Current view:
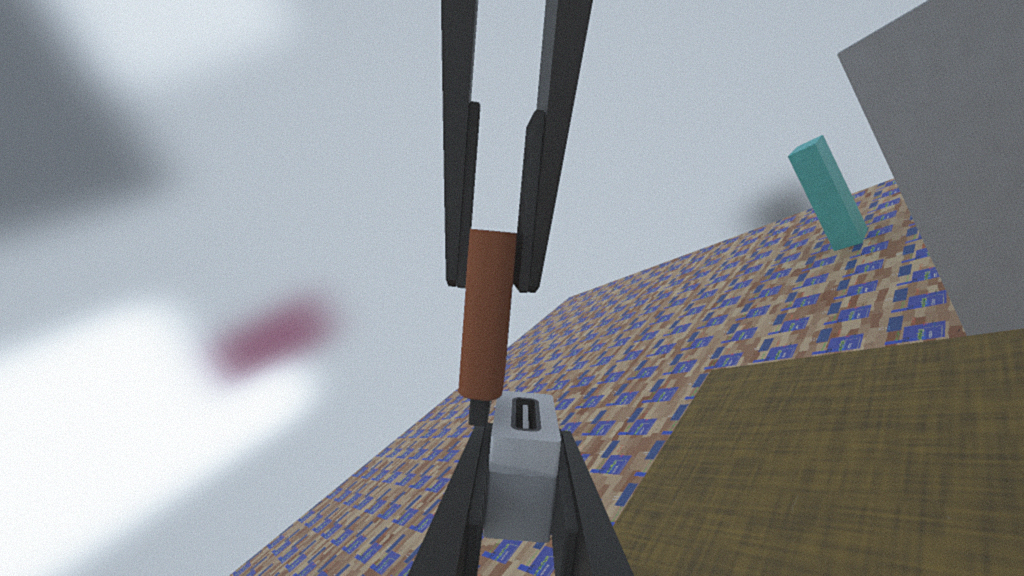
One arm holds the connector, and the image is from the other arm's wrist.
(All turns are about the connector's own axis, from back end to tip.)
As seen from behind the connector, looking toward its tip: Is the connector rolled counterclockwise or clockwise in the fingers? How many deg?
7° clockwise
